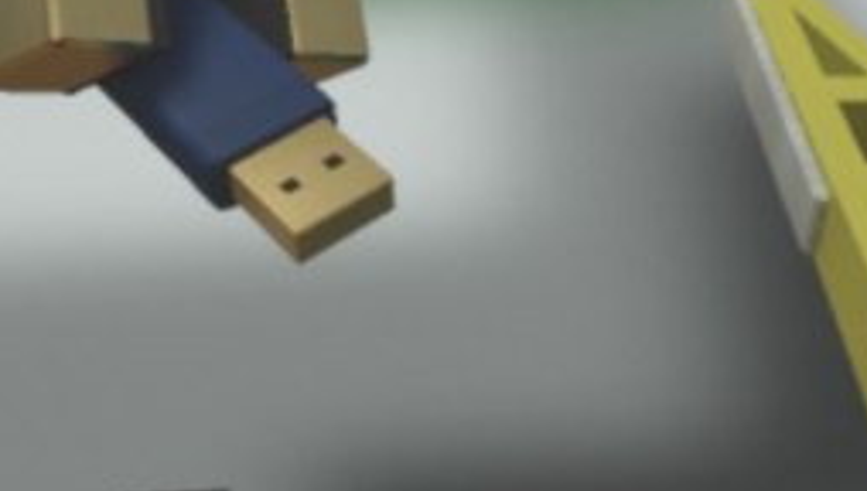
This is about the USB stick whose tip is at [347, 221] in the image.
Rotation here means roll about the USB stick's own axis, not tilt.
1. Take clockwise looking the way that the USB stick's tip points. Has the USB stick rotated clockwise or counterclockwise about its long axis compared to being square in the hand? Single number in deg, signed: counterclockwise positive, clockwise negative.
-31
